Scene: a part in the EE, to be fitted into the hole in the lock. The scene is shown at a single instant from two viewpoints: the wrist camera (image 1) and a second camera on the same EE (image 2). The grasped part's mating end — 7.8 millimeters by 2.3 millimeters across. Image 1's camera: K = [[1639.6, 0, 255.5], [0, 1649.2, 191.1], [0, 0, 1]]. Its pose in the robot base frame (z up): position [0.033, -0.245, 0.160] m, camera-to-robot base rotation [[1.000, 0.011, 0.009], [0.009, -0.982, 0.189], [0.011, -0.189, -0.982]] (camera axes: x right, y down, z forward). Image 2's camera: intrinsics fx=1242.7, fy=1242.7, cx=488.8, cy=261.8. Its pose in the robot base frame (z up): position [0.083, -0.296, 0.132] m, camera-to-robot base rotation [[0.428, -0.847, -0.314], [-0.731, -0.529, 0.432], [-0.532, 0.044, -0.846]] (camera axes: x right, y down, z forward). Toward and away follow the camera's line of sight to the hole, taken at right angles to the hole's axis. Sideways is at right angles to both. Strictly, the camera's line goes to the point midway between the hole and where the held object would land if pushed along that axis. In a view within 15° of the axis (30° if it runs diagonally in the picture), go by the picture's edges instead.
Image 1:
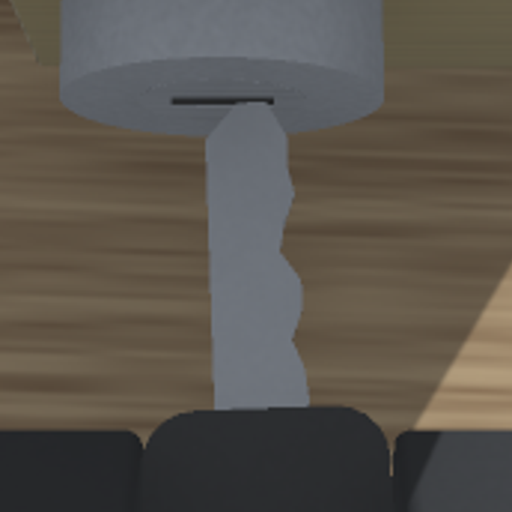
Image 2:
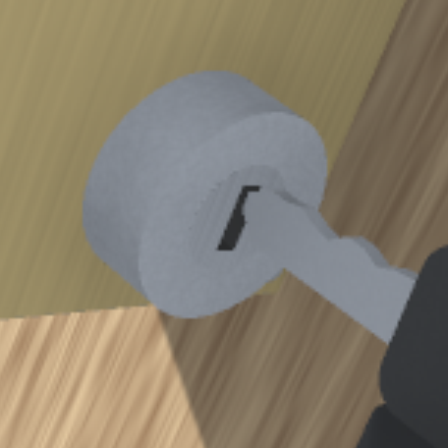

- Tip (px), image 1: (251, 105)
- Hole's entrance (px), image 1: (222, 100)
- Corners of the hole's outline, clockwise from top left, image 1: (170, 96), (274, 96), (273, 105), (171, 104)
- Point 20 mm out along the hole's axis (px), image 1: (221, 344)
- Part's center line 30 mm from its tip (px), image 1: (266, 474)
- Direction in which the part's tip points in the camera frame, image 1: [-0.04, -0.98, 0.20]
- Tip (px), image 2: (252, 200)
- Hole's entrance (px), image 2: (238, 218)
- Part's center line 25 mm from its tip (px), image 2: (411, 313)
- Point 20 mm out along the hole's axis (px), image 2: (361, 314)
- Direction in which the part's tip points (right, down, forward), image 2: [-0.74, -0.49, 0.46]
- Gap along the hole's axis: 0.2 mm
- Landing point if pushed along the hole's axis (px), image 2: (251, 199)
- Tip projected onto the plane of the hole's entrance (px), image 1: (251, 103)
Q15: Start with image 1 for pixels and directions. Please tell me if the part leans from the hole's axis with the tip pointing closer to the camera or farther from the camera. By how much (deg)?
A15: Farther, 1°
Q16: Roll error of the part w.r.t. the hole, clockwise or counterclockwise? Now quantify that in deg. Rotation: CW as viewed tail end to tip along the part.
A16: Counterclockwise, 1°
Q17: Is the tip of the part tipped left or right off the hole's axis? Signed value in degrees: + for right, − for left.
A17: -2
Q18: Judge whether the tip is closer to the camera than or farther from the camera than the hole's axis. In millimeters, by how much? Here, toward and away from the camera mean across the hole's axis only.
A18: Farther, 0.9 mm
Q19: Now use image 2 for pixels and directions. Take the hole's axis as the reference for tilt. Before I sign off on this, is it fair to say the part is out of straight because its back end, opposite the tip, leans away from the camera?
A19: No
